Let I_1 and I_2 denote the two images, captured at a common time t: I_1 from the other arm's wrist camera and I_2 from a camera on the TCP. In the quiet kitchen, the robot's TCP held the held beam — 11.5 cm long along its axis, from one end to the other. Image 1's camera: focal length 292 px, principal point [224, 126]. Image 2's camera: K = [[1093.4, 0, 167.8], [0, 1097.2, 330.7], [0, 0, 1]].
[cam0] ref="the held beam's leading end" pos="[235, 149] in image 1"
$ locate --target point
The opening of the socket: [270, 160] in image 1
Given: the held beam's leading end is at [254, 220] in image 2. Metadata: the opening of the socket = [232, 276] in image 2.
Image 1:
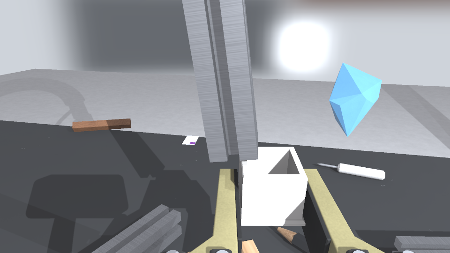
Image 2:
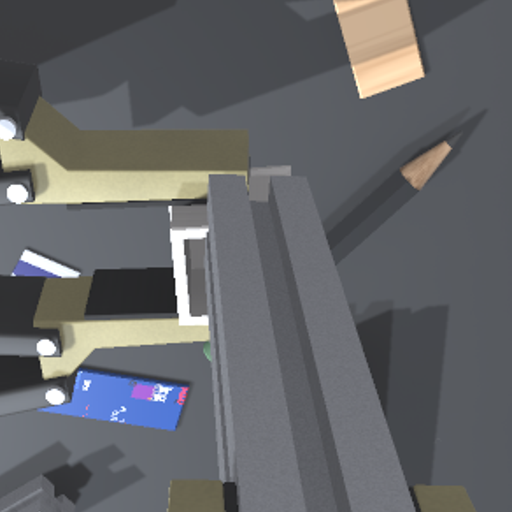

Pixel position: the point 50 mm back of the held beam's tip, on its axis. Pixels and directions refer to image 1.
[220, 32]
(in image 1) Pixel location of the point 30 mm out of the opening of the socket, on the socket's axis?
[276, 94]
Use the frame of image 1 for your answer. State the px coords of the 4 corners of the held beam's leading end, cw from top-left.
[216, 141], [258, 138], [257, 159], [209, 162]
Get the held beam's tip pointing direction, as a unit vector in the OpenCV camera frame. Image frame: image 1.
[0.13, 0.92, 0.38]
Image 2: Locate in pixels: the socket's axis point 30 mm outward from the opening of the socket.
[235, 359]
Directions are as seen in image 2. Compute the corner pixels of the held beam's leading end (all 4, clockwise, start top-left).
[208, 173], [306, 176], [297, 265], [204, 263]
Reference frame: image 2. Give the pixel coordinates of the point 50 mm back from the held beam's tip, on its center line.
[274, 332]
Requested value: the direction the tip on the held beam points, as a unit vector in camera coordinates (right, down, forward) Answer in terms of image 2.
[0.00, -0.47, 0.89]
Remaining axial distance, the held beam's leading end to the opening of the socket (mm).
2.4 mm
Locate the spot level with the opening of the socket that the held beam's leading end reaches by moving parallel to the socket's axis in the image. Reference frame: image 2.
[253, 215]
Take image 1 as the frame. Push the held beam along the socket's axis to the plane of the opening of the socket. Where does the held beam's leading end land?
[235, 154]
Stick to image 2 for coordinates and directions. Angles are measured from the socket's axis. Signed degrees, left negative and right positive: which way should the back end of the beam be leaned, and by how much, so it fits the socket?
-3°
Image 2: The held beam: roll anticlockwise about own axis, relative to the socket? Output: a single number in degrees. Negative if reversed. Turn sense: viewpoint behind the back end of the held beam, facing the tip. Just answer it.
-6
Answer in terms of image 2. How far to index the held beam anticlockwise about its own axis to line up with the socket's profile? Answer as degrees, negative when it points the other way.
6
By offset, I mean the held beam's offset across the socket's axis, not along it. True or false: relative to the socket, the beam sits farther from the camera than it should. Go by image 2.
False
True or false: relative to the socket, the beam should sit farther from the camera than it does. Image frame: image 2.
True
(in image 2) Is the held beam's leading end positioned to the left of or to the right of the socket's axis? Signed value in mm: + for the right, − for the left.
5.1
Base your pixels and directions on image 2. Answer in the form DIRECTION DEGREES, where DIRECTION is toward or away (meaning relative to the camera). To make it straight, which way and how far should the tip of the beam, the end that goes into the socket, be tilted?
toward 8
